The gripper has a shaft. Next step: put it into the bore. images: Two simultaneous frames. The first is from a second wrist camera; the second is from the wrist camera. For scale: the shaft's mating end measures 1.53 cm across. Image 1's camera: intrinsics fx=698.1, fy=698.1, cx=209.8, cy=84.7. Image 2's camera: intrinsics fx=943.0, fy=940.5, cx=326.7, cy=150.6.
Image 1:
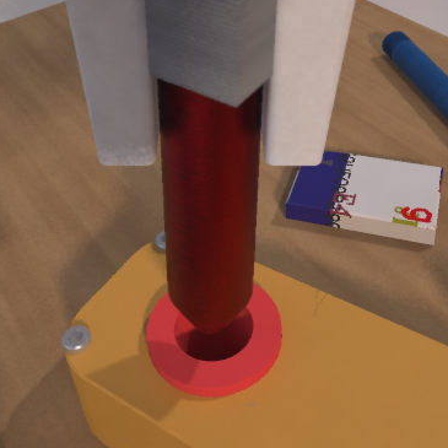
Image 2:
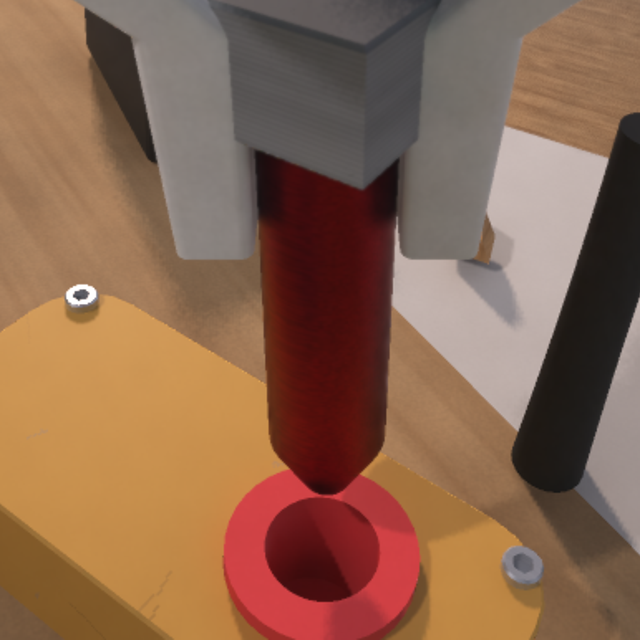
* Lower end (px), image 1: (210, 319)
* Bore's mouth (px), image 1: (213, 326)
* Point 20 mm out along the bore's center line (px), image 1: (204, 256)
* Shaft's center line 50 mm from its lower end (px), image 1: (210, 98)
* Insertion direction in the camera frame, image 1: [0.09, 0.84, 0.54]
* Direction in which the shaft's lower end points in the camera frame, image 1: [0.00, 0.84, 0.55]
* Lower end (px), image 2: (327, 474)
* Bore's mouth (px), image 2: (322, 546)
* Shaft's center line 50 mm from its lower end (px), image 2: (327, 175)
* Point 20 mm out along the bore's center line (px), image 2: (335, 452)
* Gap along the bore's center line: 8.7 mm
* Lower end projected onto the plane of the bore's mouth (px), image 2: (321, 513)
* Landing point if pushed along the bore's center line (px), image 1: (214, 348)

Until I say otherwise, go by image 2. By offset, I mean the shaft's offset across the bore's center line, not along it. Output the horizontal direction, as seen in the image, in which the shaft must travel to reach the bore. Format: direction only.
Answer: right

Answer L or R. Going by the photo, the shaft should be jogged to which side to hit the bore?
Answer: R

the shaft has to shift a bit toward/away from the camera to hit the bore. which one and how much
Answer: toward, 5.1 mm

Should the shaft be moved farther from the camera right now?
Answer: No

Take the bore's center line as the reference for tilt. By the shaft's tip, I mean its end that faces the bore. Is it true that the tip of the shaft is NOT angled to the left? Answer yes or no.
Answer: yes

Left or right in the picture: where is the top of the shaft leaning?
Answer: Left

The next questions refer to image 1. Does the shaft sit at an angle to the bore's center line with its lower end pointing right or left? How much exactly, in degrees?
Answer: Left, 5 deg

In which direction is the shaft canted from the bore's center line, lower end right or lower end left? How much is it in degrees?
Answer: Left, 5 deg
